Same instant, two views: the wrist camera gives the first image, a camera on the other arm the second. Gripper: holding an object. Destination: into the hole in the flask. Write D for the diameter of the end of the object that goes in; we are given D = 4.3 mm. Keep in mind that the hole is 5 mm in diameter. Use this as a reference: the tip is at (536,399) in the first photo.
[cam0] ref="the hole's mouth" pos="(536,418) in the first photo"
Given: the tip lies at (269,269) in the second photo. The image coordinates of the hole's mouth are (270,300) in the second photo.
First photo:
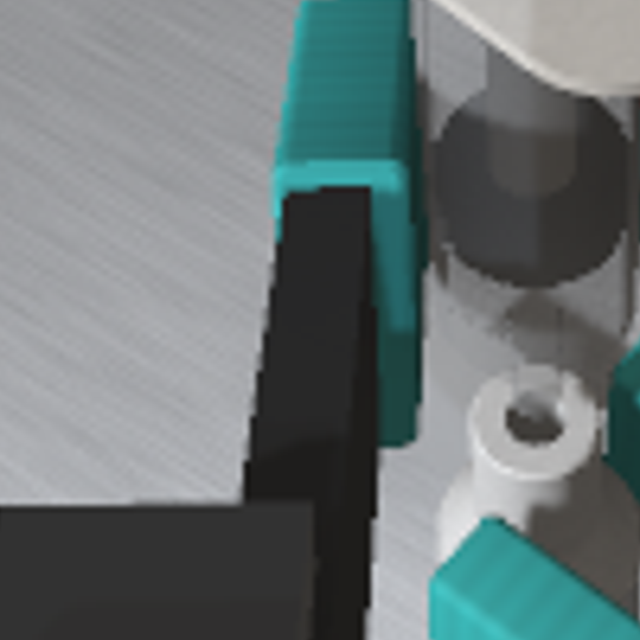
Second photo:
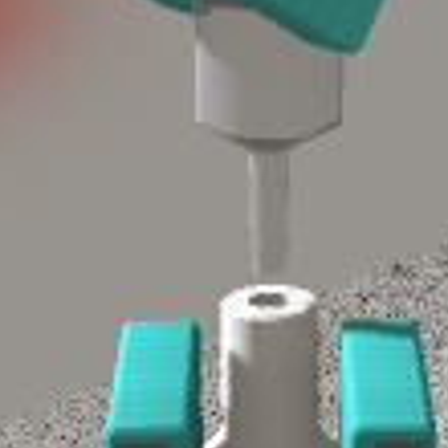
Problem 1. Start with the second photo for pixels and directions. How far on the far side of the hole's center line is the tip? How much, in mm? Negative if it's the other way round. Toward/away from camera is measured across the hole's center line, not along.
-0.2
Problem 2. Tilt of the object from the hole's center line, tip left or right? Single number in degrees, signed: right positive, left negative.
-0.1
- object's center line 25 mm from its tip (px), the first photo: (534,234)
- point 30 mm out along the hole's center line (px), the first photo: (531,221)
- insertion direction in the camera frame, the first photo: [0.04, 0.55, 0.83]
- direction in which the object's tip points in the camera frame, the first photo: [0.03, 0.55, 0.83]
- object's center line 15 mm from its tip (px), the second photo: (269,132)
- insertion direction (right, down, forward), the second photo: [0.01, 0.91, 0.41]
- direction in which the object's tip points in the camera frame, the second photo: [0.01, 0.91, 0.41]
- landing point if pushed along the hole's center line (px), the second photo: (269,300)
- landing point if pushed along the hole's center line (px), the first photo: (536,421)
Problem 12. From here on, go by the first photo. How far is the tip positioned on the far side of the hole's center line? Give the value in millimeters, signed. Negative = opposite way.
-0.2
